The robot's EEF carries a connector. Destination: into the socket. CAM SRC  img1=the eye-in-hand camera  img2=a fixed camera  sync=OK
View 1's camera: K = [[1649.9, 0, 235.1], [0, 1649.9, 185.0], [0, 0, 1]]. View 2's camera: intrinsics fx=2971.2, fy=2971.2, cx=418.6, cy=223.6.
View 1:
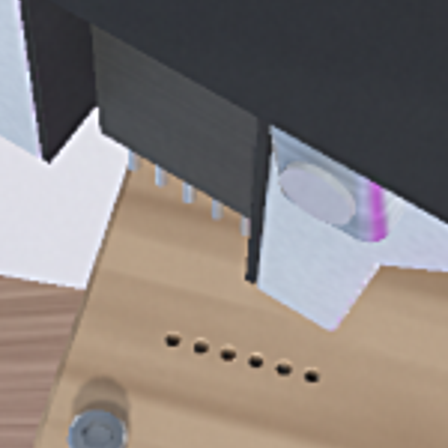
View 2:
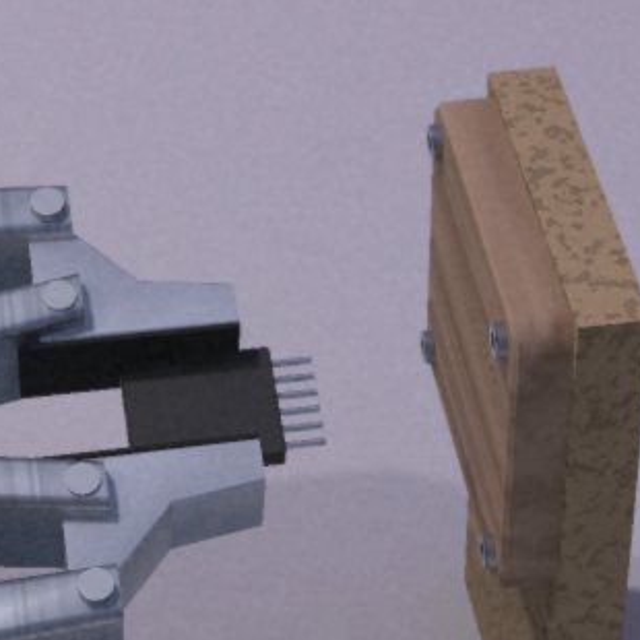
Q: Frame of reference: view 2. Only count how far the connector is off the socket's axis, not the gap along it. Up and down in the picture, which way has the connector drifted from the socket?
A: Down
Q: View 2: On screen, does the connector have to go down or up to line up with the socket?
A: Up
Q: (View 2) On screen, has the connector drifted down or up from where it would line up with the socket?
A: Down
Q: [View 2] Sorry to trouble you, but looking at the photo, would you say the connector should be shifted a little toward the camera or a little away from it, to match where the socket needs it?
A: away
